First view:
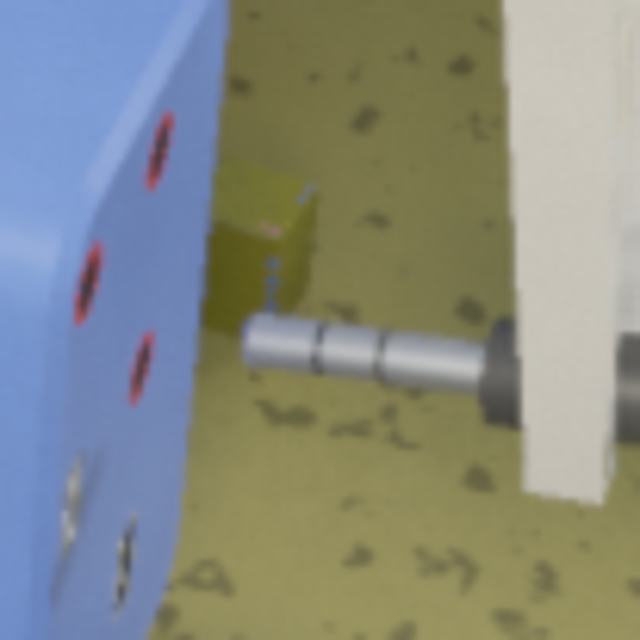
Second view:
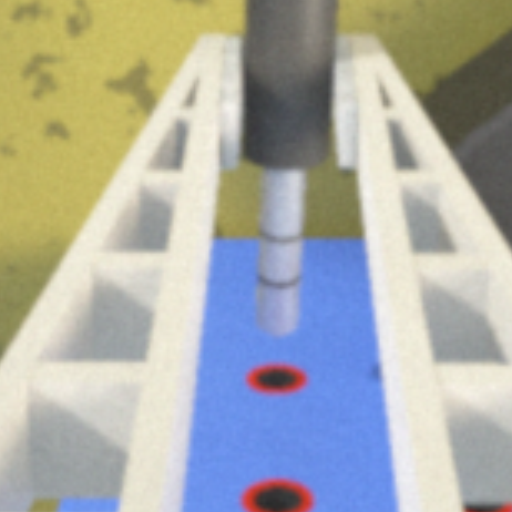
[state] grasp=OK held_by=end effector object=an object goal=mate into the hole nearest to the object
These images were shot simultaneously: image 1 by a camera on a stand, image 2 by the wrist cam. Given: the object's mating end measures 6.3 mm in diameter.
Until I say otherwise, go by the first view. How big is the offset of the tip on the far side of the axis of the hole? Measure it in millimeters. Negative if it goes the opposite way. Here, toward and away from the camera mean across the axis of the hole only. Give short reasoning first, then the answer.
The first view: tip at (247, 338), hole at (141, 367)
The second view: tip at (276, 327), hole at (276, 378)
Let g be the gap along the axis, d the offset away from the first view's camera, and s the offset downward in the first view
s ≈ -6.5 mm
In the first view it looks 11.4 mm out along the axis: 0.98 g + 0.19 d = 11.4
In the second view it looks 0.0 mm across the axis (right is positive): -0.77 d + 0.64 s = 0.0
Solving: g = 12.7 mm, d = -5.4 mm
Answer: -5.4
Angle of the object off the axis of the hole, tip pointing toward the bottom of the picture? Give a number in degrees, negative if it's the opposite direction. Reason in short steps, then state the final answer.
Tip at (247, 338)
30 mm back along its center line: (495, 371)
If it were straight, that would be at (496, 399)
The difference has a component of 27.0 px toward the top of the picture
At about 8.57 px/mm, that's 27.0 / 8.57 = 3.2 mm
Its tail end leans asin(3.2 / 30) = 6° that way, so its tip points toward the bottom of the picture
Answer: 6
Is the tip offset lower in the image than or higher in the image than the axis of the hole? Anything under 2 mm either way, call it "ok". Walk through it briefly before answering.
Tip at (247, 338), hole at (141, 367)
Gap along the axis ≈ 12.6 mm
Pushed straight in, it lands at (145, 313)
Its miss has a component of 53.6 px toward the top of the picture
Scale that way ≈ 8.26 px/mm
Offset = 53.6 / 8.26 = 6.5 mm
Answer: higher
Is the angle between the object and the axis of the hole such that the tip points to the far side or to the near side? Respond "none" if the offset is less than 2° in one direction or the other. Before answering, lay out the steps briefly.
If it were straight, the object would be seen about 81° from end-on
It's seen about 72° from end-on
Its tail end leans 81 - 72 = 9° to the near side, so its tip points to the far side
Answer: far side
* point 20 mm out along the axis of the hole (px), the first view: (301, 407)
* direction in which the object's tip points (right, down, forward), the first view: [-0.90, -0.11, 0.42]
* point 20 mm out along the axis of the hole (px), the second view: (275, 258)
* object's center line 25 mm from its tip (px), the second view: (283, 180)
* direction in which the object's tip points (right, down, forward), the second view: [-0.03, 0.95, 0.31]
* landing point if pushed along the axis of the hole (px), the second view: (277, 406)
